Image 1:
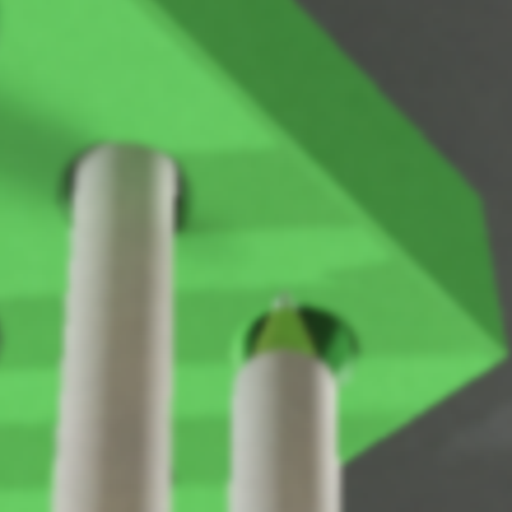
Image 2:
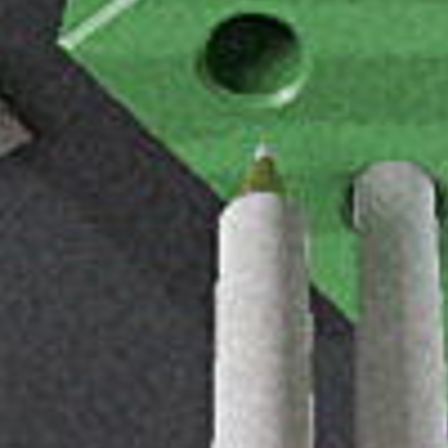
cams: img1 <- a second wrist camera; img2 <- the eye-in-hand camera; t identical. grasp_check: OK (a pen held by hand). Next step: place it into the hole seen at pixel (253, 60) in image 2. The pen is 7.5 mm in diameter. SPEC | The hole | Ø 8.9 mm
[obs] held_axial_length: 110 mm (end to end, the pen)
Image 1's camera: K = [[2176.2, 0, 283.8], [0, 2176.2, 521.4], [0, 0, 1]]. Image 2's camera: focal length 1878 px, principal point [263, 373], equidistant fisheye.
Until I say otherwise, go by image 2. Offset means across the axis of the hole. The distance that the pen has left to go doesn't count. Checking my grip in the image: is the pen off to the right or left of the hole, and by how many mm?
Right, 1.4 mm

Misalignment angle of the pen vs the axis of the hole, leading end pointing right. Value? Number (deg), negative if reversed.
-2

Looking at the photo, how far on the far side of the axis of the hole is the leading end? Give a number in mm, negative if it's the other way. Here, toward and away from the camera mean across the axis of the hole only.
7.7

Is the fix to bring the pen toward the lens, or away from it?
Toward the lens, 7.7 mm.
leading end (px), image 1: [284, 294]
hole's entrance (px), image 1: [295, 354]
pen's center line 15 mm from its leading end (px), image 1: [284, 416]
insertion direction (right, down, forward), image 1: [-0.03, -0.67, 0.74]
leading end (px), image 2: [263, 147]
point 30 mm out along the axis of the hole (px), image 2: [239, 274]
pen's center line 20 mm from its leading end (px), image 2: [263, 288]
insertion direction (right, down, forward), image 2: [0.03, -0.67, 0.74]
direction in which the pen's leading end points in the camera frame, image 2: [0.00, -0.67, 0.74]
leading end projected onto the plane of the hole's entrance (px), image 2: [264, 132]
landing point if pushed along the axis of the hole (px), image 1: [283, 277]

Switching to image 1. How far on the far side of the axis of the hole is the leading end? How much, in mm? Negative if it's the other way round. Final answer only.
-7.8
